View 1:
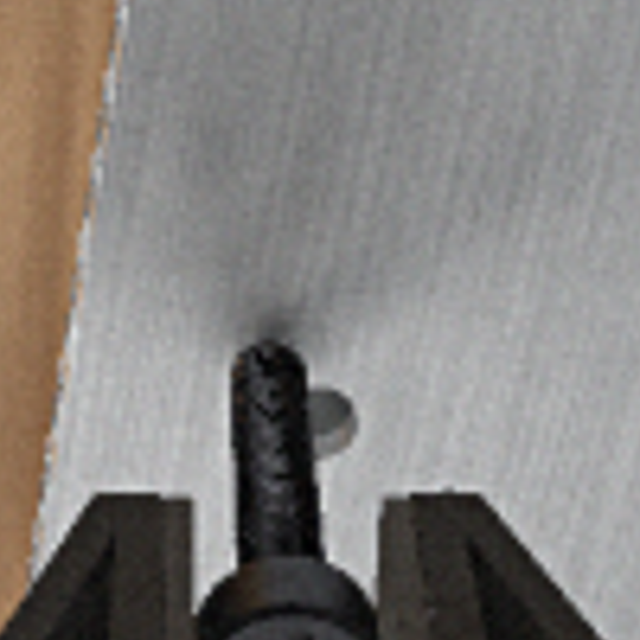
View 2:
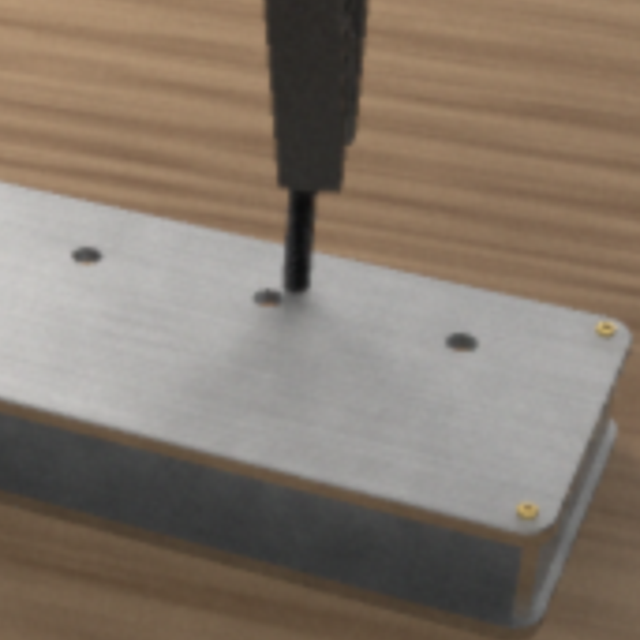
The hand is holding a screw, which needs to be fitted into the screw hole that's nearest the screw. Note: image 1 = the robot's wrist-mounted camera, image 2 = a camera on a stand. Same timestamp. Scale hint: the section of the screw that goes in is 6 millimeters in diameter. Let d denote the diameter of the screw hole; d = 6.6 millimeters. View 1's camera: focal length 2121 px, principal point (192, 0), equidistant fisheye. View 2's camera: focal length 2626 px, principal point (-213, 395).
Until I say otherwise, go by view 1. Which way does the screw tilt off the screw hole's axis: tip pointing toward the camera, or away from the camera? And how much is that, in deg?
0°
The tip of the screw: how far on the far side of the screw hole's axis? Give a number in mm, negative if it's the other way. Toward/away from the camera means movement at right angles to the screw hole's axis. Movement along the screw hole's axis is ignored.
-5
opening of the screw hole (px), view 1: (316, 423)
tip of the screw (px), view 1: (268, 374)
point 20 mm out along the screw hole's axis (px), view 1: (331, 562)
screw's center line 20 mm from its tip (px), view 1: (277, 510)
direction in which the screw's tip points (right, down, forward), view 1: [0.00, -0.30, 0.95]
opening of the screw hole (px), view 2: (268, 298)
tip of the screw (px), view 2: (296, 286)
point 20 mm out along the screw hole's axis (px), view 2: (274, 218)
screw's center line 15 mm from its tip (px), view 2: (300, 226)
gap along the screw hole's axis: 1 mm
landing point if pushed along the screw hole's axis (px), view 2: (295, 290)
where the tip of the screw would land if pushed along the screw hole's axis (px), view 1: (267, 367)
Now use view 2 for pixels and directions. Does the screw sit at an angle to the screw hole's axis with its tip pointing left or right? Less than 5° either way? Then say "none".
none
